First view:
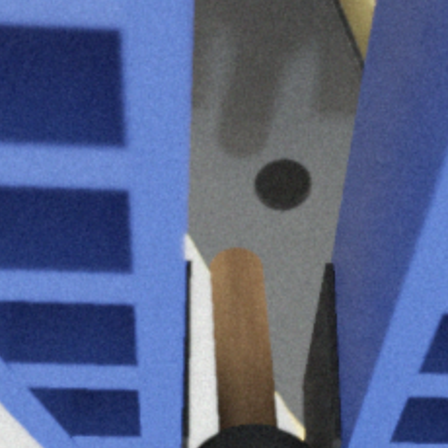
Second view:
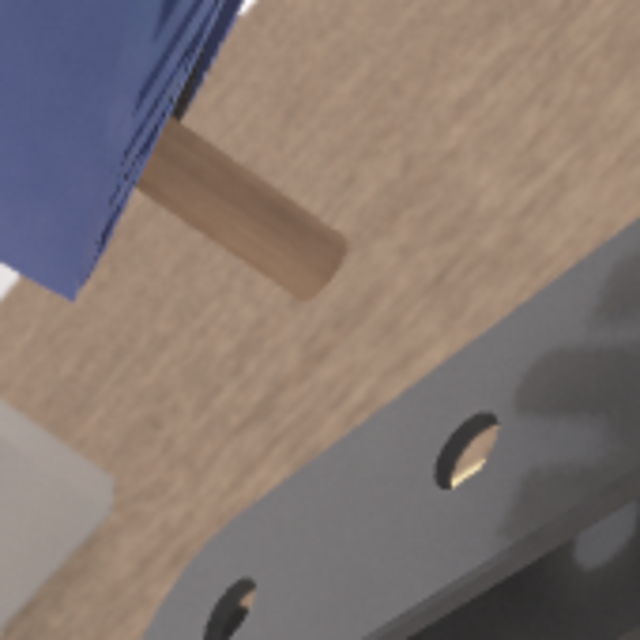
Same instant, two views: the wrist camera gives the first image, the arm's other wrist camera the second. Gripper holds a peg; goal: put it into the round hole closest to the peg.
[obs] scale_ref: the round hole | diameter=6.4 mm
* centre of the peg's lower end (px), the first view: (236,270)
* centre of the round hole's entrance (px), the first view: (283,185)
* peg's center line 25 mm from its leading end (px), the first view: (248,436)
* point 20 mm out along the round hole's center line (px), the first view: (292,289)
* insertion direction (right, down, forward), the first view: [-0.04, -0.70, 0.72]
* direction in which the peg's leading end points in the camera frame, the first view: [-0.07, -0.72, 0.69]
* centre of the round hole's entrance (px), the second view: (465,450)
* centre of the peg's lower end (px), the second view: (323,269)
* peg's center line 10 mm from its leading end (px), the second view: (209,190)
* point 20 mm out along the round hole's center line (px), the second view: (243,287)
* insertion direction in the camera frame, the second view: [0.80, 0.58, 0.18]
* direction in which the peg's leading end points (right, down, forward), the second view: [0.82, 0.55, 0.17]
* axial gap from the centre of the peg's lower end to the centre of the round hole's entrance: 15.0 mm
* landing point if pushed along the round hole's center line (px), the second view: (483,387)
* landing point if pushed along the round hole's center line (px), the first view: (232,193)

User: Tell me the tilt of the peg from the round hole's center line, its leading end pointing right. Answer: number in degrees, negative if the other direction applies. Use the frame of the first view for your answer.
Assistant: -1

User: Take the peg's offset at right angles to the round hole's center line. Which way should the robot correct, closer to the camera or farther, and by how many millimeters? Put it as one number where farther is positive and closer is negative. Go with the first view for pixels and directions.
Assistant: -0.6 mm

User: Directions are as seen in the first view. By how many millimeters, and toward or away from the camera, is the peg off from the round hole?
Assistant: 0.6 mm away from the camera.

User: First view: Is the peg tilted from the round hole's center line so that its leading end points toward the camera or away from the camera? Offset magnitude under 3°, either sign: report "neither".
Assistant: neither

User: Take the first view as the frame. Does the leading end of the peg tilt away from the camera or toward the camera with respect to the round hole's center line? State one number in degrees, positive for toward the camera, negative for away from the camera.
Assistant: 2

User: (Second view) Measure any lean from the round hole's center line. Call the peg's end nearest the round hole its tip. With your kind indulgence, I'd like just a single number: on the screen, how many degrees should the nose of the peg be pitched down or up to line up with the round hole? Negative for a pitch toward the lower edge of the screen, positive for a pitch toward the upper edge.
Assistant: -2°

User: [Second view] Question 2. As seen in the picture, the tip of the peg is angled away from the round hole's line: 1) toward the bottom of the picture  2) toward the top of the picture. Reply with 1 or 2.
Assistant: 2
